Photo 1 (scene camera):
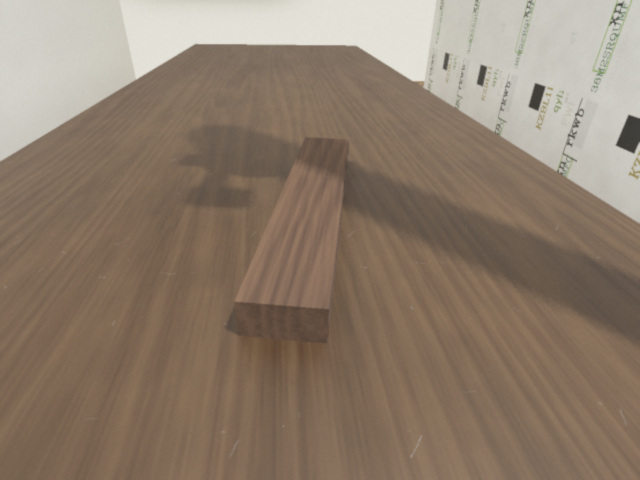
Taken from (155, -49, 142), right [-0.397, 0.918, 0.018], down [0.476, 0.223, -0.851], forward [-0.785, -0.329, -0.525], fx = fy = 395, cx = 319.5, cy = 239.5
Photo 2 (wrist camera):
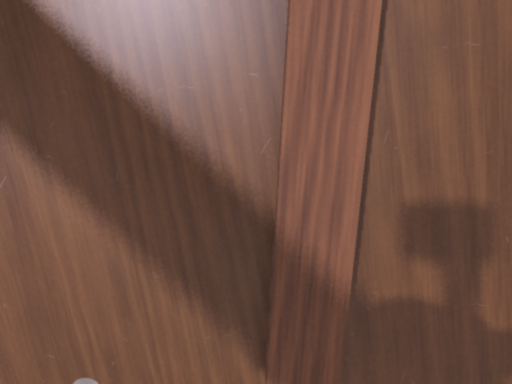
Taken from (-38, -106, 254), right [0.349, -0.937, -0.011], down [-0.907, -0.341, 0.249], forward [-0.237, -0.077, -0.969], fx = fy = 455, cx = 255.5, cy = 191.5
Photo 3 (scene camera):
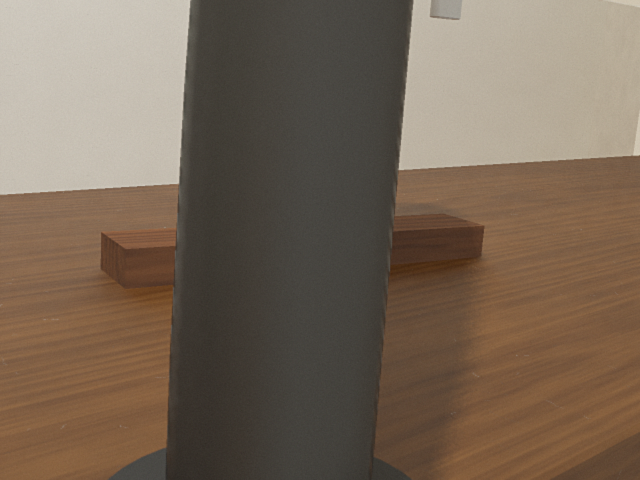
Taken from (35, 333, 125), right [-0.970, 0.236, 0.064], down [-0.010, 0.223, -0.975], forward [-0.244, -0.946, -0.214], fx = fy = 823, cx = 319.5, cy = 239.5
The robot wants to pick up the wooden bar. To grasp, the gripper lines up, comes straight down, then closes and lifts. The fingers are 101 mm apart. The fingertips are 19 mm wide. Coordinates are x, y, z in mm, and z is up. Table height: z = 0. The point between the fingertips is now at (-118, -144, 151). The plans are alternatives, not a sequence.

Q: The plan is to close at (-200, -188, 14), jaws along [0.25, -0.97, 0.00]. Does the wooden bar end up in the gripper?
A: Yes

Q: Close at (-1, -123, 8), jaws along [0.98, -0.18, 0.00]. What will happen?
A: It slips out as the fingers close.

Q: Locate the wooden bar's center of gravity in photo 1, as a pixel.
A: (312, 204)

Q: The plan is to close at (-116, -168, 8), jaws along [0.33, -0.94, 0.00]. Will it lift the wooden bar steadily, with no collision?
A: Yes.

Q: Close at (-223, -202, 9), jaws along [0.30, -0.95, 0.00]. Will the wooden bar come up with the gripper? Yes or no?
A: No

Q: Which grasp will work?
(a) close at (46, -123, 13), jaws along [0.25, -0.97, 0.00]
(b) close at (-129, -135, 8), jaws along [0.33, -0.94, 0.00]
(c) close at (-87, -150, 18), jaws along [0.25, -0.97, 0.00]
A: (c)

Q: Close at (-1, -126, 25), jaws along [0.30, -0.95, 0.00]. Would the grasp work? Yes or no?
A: No

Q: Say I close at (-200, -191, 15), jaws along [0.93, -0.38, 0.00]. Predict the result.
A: It slips out as the fingers close.

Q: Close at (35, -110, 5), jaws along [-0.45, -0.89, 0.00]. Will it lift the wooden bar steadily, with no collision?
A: No
